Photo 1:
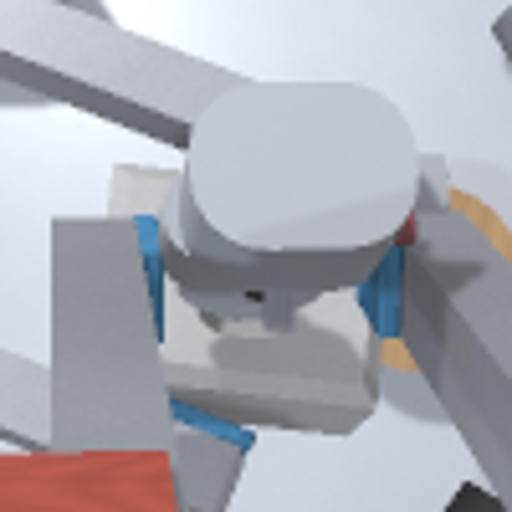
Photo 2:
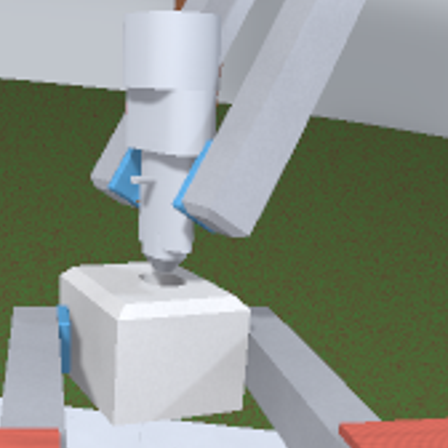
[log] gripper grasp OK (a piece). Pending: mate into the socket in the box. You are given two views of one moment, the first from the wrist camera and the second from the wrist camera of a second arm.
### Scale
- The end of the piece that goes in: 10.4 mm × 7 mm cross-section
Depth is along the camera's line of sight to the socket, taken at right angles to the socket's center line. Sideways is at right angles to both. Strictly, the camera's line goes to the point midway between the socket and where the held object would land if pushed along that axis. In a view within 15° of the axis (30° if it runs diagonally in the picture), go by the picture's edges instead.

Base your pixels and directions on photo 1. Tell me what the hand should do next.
Turn the piece 8° clockwise, as seen from its rear end. Then push it straight in.
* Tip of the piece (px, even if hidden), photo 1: [246, 298]
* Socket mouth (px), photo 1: [244, 302]
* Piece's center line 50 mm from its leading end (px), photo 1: [304, 165]
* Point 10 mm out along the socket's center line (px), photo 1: [253, 280]
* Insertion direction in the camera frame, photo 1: [0.06, 0.33, 0.94]
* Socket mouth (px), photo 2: [162, 279]
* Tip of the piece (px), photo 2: [163, 269]
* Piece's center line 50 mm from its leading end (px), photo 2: [171, 17]
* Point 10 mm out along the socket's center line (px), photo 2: [164, 230]
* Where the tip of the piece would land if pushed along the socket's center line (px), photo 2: [162, 279]
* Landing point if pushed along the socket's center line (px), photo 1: [244, 302]
